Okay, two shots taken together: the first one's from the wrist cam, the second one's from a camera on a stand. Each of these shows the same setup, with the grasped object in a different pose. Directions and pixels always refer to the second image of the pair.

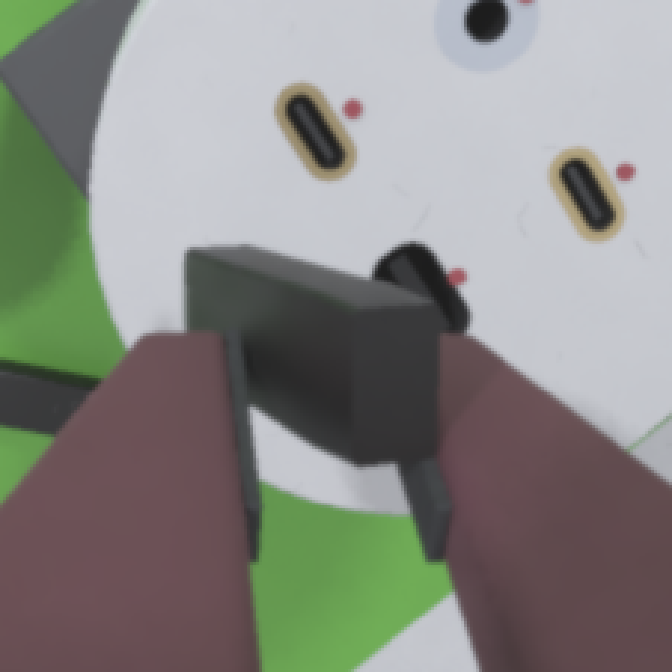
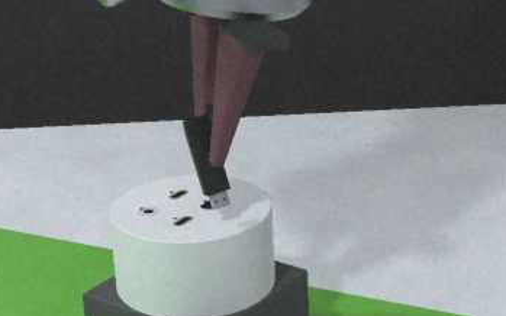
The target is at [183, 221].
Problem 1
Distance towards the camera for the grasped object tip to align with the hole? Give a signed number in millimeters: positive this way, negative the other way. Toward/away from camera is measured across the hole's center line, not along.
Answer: -8

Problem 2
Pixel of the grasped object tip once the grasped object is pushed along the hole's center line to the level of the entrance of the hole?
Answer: [222, 226]

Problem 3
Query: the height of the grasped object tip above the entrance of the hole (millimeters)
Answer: 9

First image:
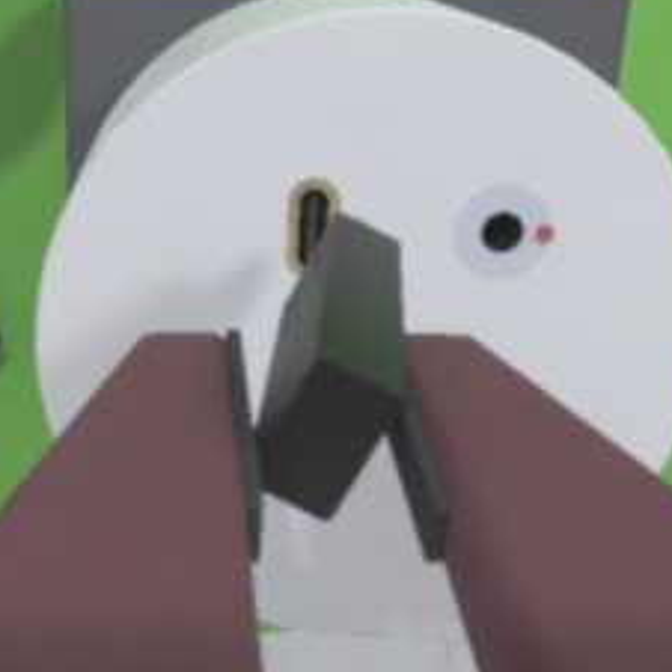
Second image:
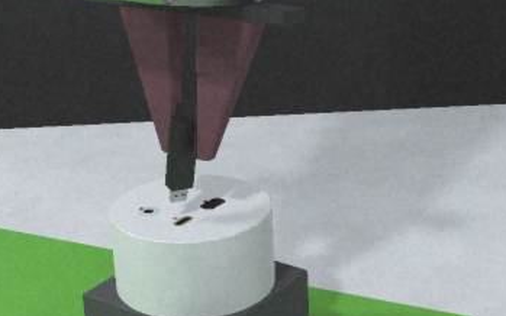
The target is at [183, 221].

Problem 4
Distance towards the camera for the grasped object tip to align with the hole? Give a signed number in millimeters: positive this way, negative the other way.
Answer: +1

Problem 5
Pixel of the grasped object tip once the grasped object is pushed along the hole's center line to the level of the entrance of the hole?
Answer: [179, 220]

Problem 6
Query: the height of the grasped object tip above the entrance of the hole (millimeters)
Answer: 10

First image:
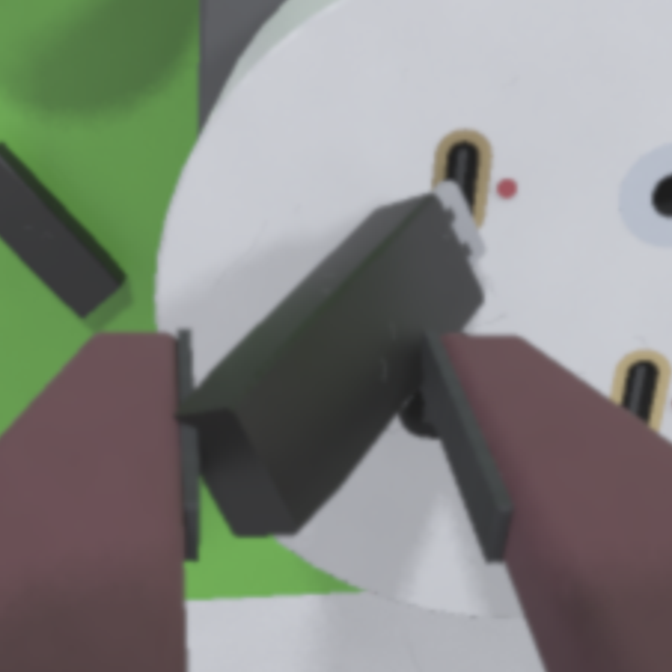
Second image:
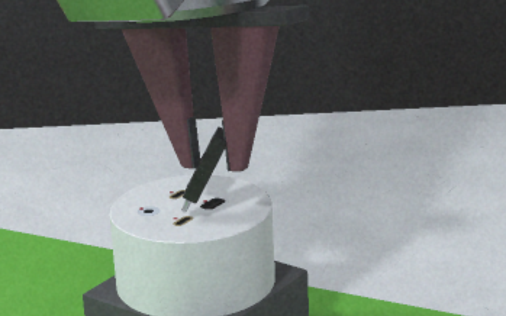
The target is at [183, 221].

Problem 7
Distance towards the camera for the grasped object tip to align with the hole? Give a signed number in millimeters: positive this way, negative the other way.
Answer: +1

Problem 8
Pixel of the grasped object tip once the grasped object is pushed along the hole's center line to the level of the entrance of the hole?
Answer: [185, 219]

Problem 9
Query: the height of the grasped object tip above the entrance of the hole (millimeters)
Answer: 6

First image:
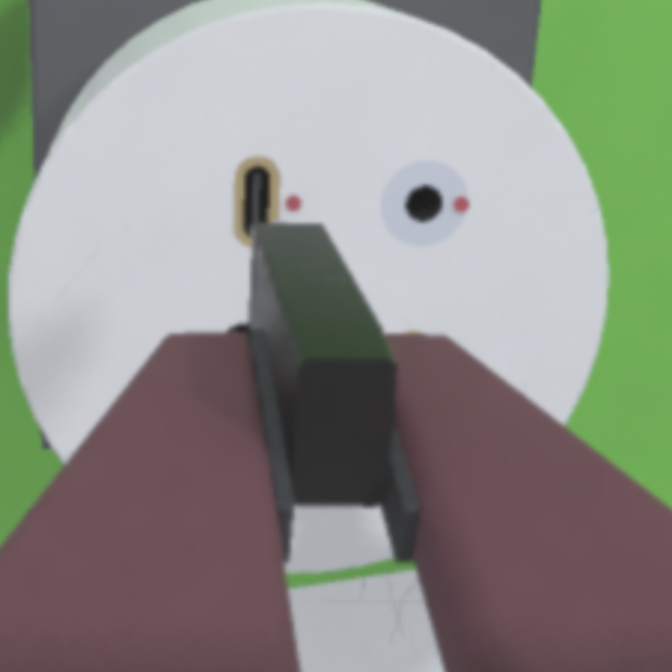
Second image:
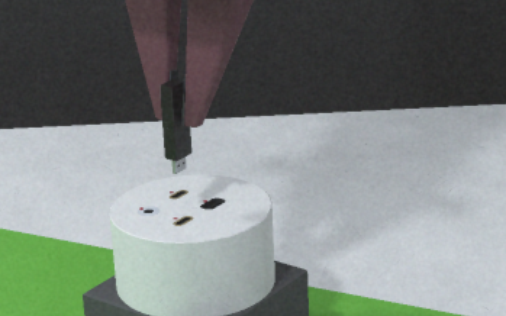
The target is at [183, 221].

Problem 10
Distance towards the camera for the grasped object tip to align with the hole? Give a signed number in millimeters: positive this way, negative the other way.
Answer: 0

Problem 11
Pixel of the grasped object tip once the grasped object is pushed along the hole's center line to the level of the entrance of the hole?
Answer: [183, 221]

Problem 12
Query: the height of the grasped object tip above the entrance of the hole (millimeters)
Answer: 25

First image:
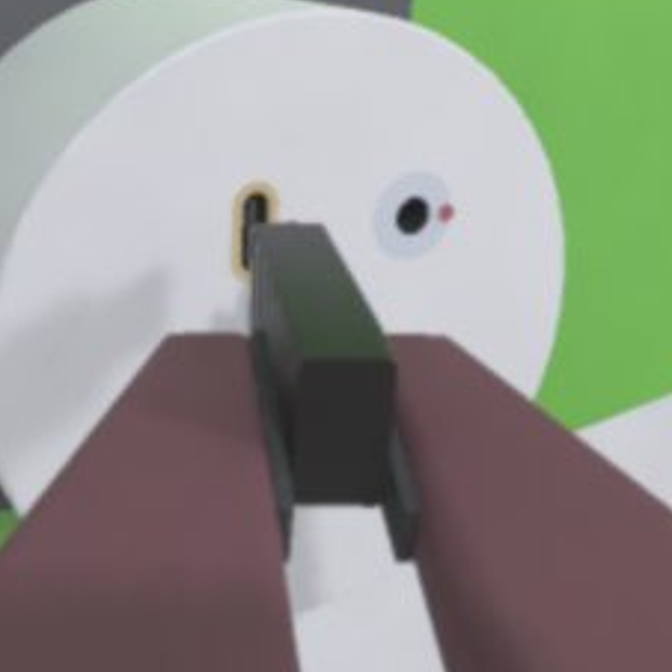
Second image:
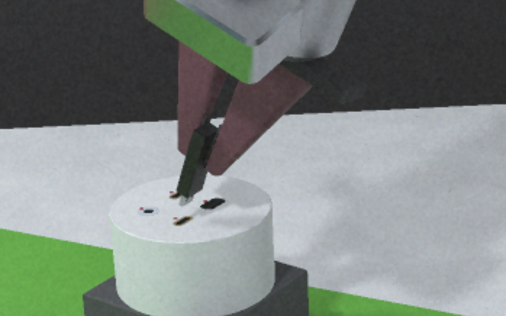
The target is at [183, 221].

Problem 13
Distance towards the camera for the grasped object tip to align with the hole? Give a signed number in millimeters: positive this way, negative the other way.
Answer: -2

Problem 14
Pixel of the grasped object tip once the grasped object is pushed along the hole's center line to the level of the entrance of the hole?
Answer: [187, 222]

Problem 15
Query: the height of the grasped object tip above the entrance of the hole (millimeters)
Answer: 10
